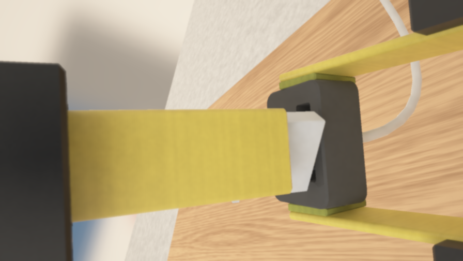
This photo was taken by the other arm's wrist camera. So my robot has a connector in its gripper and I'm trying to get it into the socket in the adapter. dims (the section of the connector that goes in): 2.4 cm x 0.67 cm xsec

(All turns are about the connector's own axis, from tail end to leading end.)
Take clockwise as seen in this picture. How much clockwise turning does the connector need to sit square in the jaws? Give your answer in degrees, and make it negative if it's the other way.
-32
